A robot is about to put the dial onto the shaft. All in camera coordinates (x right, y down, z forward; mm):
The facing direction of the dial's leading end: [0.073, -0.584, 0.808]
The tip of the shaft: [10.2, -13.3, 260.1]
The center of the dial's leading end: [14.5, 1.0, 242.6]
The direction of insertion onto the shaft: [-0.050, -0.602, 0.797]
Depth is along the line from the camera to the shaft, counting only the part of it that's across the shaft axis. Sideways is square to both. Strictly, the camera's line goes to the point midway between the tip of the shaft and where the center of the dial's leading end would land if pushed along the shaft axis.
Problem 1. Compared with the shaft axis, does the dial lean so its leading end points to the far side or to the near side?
far side
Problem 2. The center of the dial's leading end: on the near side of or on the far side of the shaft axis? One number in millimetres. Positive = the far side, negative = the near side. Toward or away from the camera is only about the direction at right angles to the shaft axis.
+1
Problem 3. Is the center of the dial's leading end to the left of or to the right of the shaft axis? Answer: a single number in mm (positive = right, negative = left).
+3
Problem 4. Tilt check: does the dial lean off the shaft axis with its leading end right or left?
right
